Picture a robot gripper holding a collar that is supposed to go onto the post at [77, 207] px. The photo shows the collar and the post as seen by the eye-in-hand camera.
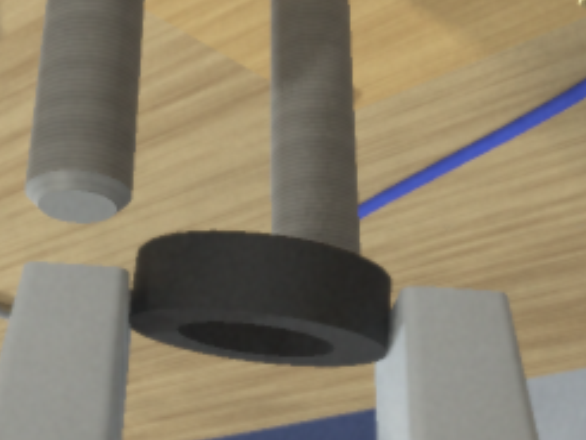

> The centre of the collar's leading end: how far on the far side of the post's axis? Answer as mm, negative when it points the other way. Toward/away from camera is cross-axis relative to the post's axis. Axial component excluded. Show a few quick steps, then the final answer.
Leading end at (263, 266), post at (77, 207)
Gap along the axis ≈ 10.4 mm
Pushed straight on, it lands at (263, 154)
Its miss has a component of 60.8 px nearer to the camera
Scale that way ≈ 4.68 px/mm
Offset = 60.8 / 4.68 = 13.0 mm
Answer: -13.0
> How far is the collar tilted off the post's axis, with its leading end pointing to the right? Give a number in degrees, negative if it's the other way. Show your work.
Leading end at (263, 266)
10 mm back along its center line: (250, 388)
If it were straight, that would be at (263, 386)
The difference has a component of 11.2 px to the left
At about 12.63 px/mm, that's 11.2 / 12.63 = 0.9 mm
Its back end leans asin(0.9 / 10) = 5° that way, so its leading end points to the right
Answer: 5
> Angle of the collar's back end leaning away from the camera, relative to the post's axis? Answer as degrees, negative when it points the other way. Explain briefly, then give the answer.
Leading end at (263, 266)
10 mm back along its center line: (250, 388)
If it were straight, that would be at (263, 386)
The difference has a component of 5.0 px further from the camera
At about 3.7 px/mm, that's 5.0 / 3.7 = 1.4 mm
Its back end leans asin(1.4 / 10) = 8° that way, so its leading end points nearer to the camera
Answer: 8
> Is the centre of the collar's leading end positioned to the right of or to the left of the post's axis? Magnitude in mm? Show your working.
Leading end at (263, 266), post at (77, 207)
Gap along the axis ≈ 10.4 mm
Pushed straight on, it lands at (263, 154)
Its miss has a component of 182.9 px to the right
Scale that way ≈ 10.84 px/mm
Offset = 182.9 / 10.84 = 16.9 mm
Answer: Right, 16.9 mm
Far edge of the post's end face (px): (79, 223)
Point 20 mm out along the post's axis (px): (58, 414)
